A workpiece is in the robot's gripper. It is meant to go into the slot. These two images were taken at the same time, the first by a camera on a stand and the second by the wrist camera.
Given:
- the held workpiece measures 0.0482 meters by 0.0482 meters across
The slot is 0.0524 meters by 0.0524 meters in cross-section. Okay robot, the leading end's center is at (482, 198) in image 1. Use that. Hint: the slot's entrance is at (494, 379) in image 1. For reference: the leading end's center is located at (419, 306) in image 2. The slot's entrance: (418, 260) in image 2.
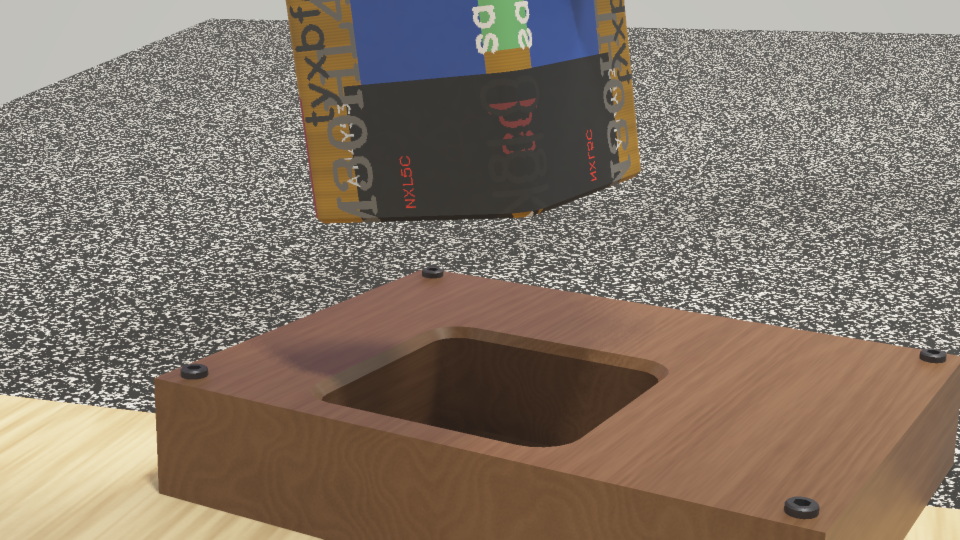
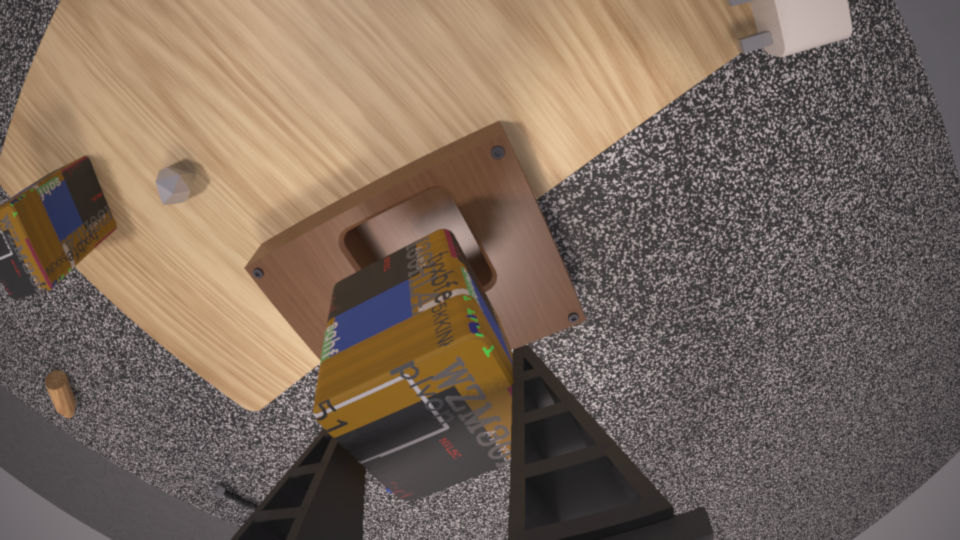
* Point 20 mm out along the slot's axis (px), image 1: (496, 282)
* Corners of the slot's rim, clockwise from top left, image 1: (307, 393), (448, 325), (668, 366), (553, 448)
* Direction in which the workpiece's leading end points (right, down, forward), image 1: [0.12, 0.98, 0.18]
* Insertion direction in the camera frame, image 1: [-0.02, 0.97, 0.26]
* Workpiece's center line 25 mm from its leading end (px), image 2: (424, 346)
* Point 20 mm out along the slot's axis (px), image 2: (414, 285)
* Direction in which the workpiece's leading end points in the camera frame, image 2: [-0.18, -0.47, 0.87]
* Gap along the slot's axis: 36.2 mm
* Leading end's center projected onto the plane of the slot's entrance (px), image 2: (424, 257)
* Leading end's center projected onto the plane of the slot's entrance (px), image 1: (479, 377)
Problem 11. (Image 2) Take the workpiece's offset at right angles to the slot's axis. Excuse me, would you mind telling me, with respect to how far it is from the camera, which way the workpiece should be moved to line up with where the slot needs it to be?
Farther from the camera
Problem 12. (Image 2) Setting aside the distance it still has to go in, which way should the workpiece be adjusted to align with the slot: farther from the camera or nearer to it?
Farther
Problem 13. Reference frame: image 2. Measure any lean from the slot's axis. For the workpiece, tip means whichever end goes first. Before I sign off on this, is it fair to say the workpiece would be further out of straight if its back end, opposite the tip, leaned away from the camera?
No
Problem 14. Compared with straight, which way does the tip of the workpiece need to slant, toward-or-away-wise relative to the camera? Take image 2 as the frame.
Toward the camera
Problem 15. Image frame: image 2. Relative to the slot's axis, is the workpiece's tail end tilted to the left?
No
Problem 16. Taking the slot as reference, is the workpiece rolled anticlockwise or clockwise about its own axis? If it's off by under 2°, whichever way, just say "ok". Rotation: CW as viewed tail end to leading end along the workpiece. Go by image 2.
ok
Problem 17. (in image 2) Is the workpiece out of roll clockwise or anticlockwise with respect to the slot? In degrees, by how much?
Clockwise, 1.1°
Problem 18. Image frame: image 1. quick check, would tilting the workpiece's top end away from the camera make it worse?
yes
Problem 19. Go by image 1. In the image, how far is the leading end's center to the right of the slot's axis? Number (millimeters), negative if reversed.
-3.0
